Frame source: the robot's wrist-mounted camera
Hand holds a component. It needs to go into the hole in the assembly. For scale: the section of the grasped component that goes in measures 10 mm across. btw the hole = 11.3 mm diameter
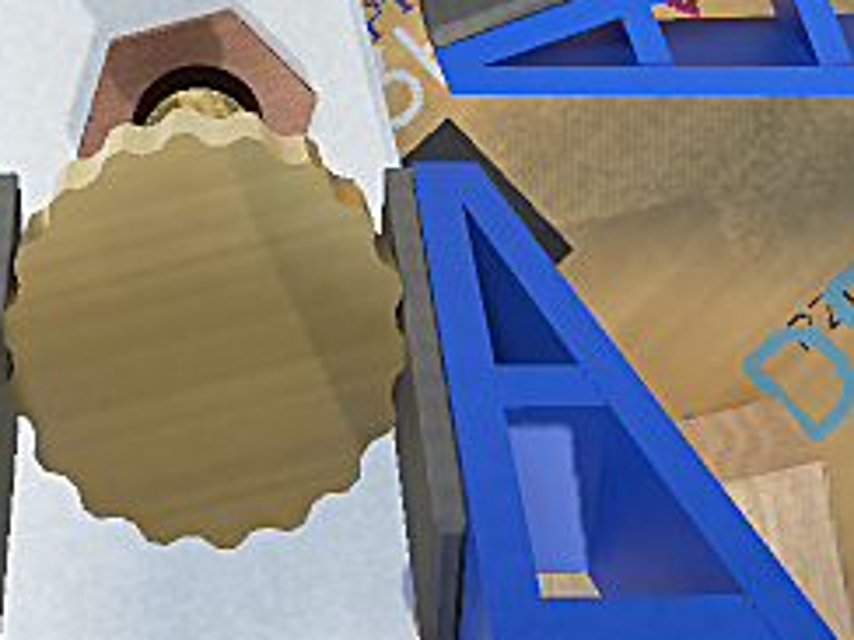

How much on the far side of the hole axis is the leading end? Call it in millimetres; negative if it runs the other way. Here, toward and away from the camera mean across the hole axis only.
0.4
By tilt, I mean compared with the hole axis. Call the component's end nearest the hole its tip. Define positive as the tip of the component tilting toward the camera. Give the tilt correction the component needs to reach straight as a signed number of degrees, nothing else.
9
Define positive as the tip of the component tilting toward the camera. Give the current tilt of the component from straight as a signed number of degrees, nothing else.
-9
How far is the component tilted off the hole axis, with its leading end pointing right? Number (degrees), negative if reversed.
2
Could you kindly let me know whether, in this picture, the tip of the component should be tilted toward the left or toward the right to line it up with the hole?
The tip should be tilted toward the left.
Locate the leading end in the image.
x=200, y=146
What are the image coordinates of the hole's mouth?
x=197, y=129
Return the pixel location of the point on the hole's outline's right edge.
x=263, y=117
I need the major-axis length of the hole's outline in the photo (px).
133 px
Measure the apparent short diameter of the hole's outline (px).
128 px
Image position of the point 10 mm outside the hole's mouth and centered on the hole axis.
x=206, y=177
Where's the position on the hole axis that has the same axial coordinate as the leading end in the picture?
x=199, y=141
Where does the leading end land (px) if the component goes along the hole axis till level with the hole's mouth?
x=197, y=134
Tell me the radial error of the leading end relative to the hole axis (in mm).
0.4 mm
